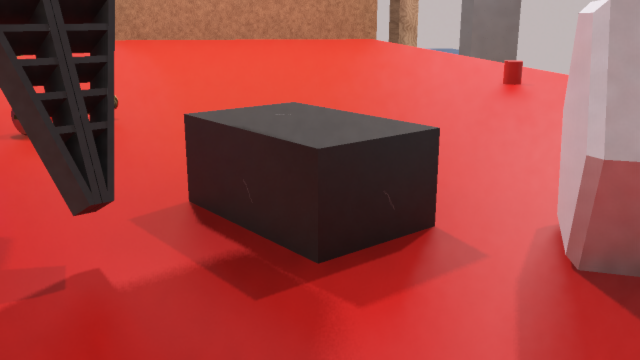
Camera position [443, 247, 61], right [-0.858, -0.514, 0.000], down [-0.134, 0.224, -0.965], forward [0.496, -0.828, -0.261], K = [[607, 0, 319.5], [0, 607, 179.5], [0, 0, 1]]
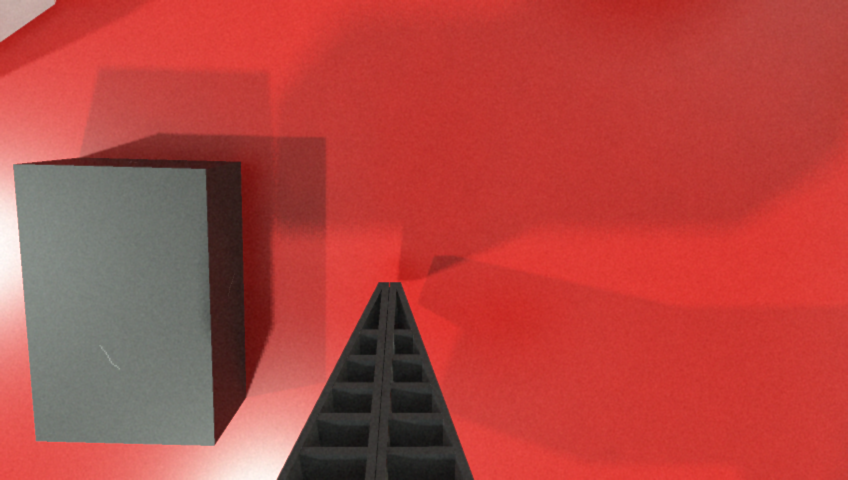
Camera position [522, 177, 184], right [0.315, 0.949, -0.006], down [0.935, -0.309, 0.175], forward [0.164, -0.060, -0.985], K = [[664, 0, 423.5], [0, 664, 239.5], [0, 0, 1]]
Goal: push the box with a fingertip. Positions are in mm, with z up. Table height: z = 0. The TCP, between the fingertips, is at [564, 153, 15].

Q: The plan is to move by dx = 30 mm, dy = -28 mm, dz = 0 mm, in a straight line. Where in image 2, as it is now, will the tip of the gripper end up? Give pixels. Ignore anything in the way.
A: [329, 432]

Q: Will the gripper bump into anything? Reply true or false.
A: false

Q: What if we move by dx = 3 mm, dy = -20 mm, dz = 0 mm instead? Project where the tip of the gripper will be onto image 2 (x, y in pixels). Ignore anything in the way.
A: [324, 334]

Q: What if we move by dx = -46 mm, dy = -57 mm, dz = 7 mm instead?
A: [112, 208]

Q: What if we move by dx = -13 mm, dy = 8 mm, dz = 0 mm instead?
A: [404, 246]
